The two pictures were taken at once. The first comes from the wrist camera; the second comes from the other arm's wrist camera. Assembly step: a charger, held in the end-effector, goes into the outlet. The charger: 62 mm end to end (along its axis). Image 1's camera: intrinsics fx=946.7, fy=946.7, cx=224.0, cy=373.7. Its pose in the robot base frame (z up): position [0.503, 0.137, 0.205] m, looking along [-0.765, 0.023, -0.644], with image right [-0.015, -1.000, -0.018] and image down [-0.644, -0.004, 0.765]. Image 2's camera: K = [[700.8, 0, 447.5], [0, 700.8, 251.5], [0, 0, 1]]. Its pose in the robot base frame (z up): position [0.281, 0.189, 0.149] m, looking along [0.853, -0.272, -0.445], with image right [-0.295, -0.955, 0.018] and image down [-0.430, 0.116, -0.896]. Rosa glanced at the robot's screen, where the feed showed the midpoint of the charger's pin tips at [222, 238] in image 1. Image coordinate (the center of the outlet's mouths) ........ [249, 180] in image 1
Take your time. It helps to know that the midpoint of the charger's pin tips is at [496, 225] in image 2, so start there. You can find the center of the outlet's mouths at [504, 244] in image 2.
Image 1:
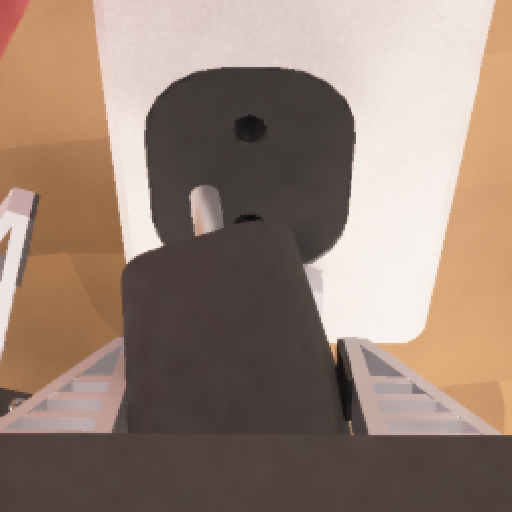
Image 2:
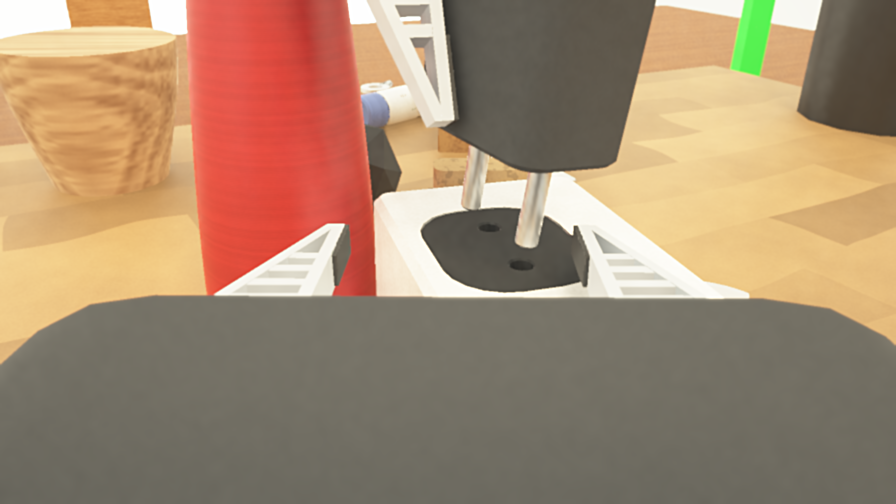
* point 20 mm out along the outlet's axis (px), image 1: [249, 267]
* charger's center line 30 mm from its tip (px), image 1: [243, 383]
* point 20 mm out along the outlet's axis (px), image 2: [509, 155]
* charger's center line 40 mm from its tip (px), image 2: [533, 19]
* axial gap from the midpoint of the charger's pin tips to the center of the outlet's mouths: 7.5 mm
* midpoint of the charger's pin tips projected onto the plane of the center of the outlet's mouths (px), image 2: [494, 258]
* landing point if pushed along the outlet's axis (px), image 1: [222, 207]

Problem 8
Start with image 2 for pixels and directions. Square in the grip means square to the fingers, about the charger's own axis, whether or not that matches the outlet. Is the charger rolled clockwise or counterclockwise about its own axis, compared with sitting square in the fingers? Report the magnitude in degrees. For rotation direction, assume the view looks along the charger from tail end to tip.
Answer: counterclockwise, 16 degrees

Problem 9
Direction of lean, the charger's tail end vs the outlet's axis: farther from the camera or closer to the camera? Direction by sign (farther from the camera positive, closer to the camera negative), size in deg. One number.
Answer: 2

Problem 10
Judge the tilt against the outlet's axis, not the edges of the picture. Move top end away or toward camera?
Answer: toward

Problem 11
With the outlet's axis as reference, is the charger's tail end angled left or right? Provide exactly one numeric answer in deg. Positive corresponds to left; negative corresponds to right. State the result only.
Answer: -7

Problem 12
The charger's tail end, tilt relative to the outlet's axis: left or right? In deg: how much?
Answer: right, 7 degrees

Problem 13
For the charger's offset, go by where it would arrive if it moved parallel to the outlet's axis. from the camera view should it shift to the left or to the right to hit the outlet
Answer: to the right

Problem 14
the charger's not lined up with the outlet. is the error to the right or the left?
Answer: to the left

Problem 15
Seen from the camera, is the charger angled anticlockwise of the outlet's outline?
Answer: Yes

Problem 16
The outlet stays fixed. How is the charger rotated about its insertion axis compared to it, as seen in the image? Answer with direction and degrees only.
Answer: counterclockwise 16 degrees

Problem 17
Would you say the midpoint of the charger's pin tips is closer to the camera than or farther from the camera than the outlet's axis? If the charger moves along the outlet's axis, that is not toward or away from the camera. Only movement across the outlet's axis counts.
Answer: closer

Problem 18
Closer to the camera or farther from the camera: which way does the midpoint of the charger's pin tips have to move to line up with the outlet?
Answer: farther
